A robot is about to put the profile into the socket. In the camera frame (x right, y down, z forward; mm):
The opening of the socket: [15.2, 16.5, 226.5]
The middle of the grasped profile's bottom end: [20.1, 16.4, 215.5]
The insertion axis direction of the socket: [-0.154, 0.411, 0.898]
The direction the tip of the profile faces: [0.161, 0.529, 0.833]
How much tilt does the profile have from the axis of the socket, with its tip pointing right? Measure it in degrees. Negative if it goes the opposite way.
18
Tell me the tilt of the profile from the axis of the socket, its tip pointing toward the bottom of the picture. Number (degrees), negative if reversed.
8
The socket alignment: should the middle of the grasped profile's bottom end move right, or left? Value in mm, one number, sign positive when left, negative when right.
3
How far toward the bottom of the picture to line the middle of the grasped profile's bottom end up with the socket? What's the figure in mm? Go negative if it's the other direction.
-5
